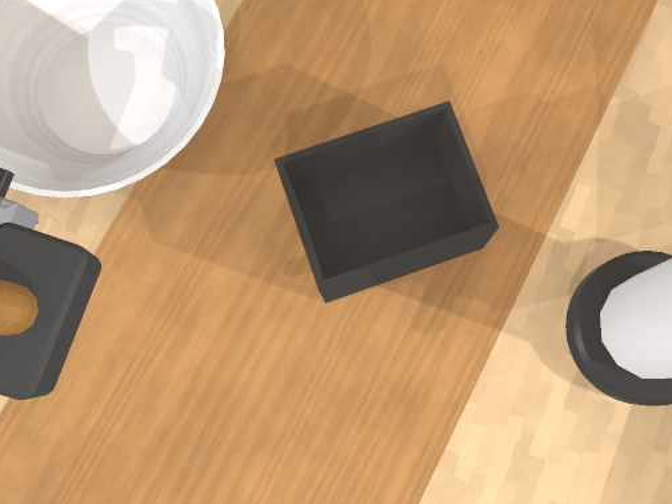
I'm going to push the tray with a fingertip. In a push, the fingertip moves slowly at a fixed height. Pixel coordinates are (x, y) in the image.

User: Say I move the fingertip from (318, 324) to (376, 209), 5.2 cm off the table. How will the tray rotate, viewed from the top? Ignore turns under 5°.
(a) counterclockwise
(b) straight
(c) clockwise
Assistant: c
